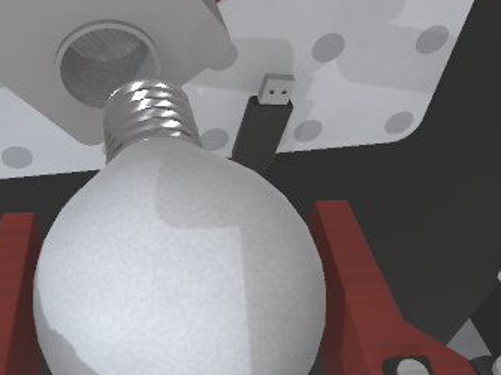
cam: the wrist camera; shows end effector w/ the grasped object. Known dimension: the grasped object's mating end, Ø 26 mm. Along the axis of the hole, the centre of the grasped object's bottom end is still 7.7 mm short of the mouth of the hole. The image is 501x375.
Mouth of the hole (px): x=108, y=71
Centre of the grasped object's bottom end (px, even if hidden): x=146, y=112
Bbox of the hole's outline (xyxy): [60, 28, 155, 108]
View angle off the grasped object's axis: 39 degrees
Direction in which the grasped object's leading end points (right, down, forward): [-0.13, -0.71, 0.70]
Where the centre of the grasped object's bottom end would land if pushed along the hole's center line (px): x=143, y=95
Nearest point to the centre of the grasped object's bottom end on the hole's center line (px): x=110, y=87
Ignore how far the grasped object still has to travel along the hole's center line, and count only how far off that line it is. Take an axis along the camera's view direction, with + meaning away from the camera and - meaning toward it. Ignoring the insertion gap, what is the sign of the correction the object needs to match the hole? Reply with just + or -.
-
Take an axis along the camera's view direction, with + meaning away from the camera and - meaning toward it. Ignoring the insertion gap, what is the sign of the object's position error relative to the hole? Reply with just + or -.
+
